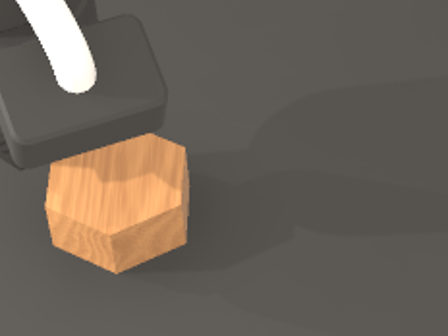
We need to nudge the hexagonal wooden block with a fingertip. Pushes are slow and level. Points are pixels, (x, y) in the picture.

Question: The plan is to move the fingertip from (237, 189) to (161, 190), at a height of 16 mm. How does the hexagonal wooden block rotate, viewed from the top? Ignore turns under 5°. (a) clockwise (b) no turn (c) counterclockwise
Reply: b
